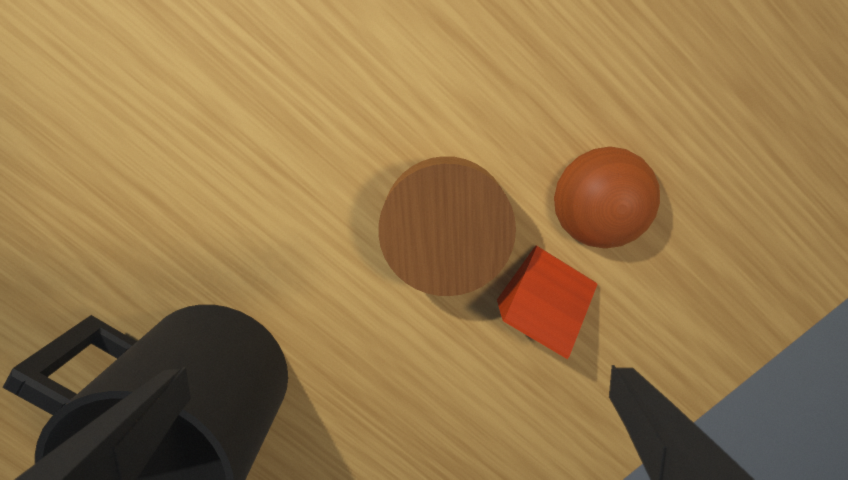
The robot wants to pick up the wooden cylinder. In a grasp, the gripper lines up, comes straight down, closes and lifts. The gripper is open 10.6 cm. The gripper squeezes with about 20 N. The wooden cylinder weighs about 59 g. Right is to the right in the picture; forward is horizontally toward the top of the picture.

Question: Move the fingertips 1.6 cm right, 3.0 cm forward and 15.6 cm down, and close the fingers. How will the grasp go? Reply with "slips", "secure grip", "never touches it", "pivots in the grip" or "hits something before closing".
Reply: slips

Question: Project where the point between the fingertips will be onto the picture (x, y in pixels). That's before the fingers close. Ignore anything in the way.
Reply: (447, 166)
